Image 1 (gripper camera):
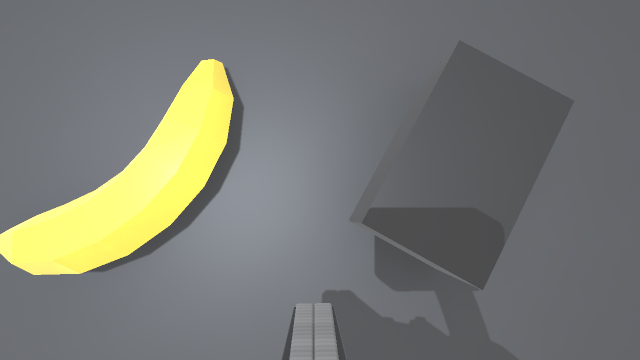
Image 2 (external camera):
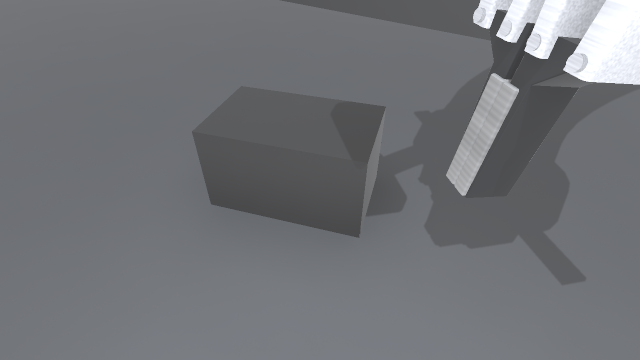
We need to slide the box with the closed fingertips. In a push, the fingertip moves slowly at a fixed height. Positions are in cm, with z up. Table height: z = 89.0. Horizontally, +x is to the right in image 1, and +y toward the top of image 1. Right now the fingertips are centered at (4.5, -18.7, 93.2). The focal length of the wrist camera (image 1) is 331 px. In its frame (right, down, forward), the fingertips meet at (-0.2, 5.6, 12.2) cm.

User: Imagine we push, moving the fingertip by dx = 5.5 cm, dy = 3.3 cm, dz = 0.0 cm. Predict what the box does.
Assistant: It slides, and turns counterclockwise by about 15° (seen from above).
